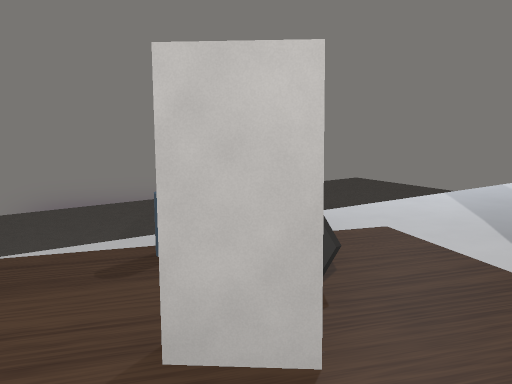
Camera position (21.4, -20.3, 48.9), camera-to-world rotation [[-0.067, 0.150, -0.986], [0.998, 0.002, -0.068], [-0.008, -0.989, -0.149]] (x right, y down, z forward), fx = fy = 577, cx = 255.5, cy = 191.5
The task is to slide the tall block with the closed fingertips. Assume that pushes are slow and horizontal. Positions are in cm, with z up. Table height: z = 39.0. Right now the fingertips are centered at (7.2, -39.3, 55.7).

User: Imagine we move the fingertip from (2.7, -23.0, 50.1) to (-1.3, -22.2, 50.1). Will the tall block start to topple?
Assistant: Yes.

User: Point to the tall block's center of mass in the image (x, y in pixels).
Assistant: (243, 203)
